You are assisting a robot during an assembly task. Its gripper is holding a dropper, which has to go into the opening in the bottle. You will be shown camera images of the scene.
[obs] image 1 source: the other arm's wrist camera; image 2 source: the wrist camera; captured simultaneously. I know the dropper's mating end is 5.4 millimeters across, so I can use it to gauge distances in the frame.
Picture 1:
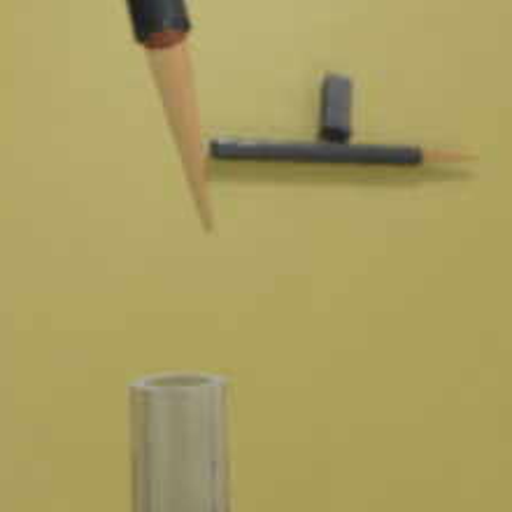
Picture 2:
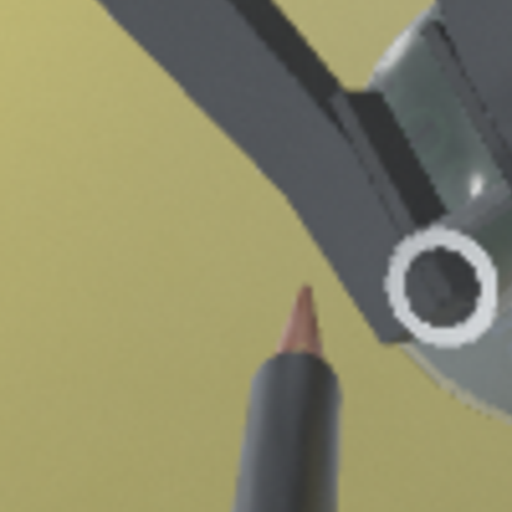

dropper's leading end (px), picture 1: (209, 230)
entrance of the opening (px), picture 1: (178, 381)
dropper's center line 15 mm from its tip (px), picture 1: (181, 111)
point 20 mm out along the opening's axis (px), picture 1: (174, 207)
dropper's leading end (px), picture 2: (305, 290)
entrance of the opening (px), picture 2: (442, 287)
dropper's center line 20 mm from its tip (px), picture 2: (298, 370)
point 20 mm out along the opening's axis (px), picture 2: (373, 337)
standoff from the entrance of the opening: 17.2 mm
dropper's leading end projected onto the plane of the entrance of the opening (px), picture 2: (368, 251)
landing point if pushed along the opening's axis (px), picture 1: (213, 390)
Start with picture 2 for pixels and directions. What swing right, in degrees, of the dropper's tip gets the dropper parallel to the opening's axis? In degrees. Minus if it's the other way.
+19
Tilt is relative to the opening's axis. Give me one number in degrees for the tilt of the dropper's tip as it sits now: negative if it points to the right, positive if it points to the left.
+19°
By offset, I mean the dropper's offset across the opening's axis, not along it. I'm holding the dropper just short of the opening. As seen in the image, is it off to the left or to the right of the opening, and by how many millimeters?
To the left, 7.5 mm
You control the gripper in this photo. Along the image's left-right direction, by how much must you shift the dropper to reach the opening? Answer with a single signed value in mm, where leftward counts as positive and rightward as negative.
-7.5 mm
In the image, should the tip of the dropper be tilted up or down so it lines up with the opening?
down
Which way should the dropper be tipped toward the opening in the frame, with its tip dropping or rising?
dropping
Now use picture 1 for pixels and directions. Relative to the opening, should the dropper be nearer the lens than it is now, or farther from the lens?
Farther
